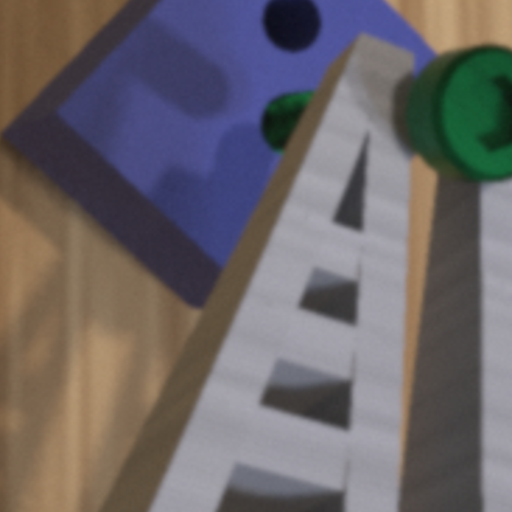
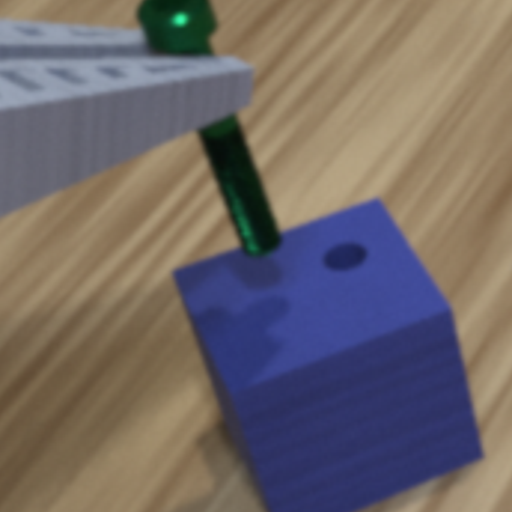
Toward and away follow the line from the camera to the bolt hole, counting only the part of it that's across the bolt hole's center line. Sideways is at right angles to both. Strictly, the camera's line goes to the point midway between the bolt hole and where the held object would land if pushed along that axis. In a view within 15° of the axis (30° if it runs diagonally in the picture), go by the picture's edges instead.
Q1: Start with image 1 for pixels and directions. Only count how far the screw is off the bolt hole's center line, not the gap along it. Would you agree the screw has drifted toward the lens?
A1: Yes
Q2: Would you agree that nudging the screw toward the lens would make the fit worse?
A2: Yes
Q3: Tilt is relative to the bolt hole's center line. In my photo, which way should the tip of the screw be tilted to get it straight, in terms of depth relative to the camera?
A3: Toward the camera
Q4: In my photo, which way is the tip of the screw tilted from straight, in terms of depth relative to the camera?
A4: Away from the camera
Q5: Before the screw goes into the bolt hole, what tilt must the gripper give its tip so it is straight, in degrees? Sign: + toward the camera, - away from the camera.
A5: +2°
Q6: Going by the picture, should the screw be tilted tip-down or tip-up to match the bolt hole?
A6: tip-down
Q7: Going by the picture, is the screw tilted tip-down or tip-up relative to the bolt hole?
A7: tip-up
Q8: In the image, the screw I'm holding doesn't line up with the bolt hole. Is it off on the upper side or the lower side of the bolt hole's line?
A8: lower
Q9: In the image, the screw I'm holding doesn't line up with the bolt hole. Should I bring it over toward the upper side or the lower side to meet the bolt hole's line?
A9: upper
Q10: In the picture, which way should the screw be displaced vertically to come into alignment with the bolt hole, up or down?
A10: Up
